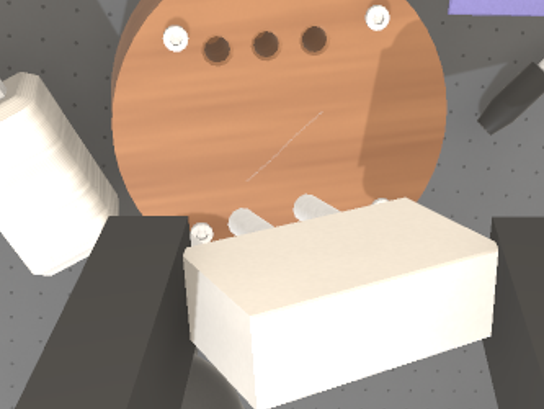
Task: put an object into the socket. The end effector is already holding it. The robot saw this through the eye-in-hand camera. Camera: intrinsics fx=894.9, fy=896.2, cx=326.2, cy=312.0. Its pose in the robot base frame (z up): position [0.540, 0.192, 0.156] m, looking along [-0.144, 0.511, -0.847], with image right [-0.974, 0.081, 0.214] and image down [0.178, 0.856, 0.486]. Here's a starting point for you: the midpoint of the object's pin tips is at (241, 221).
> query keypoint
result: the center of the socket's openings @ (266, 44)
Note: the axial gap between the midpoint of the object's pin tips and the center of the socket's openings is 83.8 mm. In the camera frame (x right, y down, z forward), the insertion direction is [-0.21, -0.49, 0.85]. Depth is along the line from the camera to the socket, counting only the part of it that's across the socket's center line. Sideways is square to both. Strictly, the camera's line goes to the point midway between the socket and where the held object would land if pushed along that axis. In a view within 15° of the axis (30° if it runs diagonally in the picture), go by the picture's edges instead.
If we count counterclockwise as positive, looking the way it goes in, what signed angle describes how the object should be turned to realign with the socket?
2°
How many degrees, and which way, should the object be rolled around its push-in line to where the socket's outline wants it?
2° counterclockwise.
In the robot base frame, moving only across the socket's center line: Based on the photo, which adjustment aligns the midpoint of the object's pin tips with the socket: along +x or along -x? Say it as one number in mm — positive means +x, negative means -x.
-18.5
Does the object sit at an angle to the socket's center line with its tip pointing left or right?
Left
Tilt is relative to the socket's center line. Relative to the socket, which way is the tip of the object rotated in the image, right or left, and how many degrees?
Left, 17 degrees
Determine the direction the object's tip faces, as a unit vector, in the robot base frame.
[0.30, 0.04, -0.95]
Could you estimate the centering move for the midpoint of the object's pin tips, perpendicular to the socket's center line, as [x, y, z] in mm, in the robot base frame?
[-18.5, -7.0, 0.0]
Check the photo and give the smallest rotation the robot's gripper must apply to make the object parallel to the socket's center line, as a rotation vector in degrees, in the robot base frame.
[-2, 17, 0]
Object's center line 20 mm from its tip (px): (298, 262)
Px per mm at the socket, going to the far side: 4.1
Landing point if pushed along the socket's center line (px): (195, 84)
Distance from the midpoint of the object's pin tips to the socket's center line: 19.7 mm
